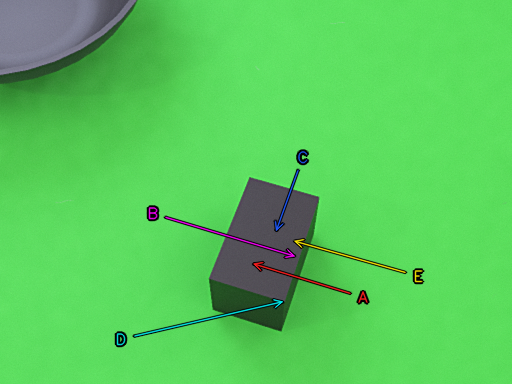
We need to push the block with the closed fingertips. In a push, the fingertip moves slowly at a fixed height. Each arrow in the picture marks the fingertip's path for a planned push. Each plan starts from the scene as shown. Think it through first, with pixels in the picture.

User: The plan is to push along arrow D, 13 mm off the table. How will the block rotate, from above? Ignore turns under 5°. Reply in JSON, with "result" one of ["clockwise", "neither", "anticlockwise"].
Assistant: Center of mass: (265, 254)
Path: (134, 336) to (282, 301)
Looking along the push, its line passes 21 mm right of the center of mass.
Pushing on the right turns it counterclockwise.
Answer: {"result": "anticlockwise"}

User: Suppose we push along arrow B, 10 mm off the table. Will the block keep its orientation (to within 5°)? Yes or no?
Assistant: Center of mass: (265, 254)
Path: (165, 217) to (293, 255)
Looking along the push, its line passes 6 mm left of the center of mass.
Pushing on the left turns it clockwise.
Answer: No
